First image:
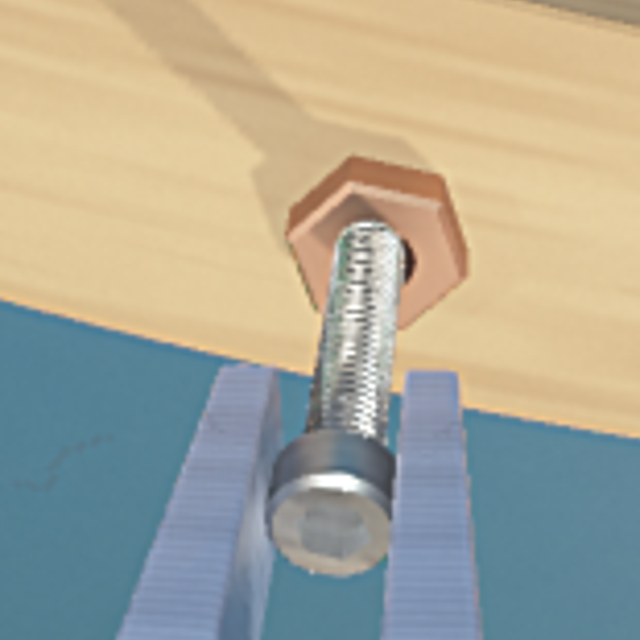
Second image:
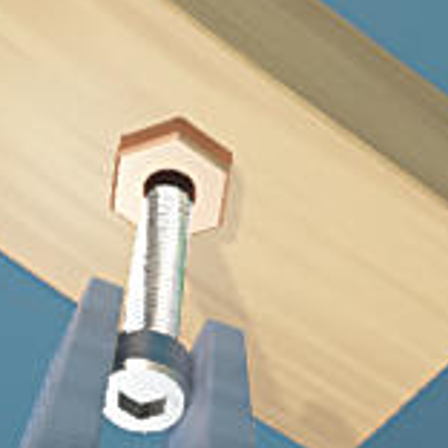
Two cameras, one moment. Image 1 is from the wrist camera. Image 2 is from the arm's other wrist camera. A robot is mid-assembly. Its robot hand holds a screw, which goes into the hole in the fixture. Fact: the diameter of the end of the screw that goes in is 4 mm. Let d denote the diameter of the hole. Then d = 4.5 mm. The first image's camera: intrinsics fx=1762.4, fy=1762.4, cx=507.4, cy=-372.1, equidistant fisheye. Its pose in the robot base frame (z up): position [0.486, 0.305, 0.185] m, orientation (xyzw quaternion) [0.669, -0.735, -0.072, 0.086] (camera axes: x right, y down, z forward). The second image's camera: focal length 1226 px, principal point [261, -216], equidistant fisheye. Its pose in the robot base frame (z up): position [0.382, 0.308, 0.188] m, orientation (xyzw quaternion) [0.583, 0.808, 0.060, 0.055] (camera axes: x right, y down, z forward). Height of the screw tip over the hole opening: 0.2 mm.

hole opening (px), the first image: [376, 261]
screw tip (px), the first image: [370, 248]
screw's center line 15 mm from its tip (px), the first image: [349, 403]
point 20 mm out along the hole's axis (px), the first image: [362, 486]
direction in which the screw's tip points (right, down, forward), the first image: [0.00, -0.20, 0.98]
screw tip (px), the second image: [167, 205]
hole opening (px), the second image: [169, 192]
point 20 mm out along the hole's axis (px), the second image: [143, 330]
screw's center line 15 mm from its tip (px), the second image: [153, 311]
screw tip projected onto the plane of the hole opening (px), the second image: [168, 203]
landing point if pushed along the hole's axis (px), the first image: [370, 246]
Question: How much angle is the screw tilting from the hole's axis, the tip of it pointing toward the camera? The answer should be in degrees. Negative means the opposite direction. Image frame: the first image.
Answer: -1
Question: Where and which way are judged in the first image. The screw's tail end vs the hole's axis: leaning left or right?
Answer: left
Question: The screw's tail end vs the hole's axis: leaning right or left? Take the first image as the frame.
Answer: left
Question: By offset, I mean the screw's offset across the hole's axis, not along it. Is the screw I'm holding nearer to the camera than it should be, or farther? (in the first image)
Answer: It's nearer than it should be.
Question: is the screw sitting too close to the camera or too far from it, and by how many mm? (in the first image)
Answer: too close to the camera, 1.0 mm
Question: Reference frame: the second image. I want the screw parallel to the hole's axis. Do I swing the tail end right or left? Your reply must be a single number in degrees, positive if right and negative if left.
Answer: -1
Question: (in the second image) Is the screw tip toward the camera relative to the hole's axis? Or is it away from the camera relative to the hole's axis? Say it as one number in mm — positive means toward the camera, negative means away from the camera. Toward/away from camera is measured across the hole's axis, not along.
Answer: -1.1
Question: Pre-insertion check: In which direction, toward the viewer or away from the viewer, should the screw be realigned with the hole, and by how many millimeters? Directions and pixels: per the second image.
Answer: Toward the viewer, 1.1 mm
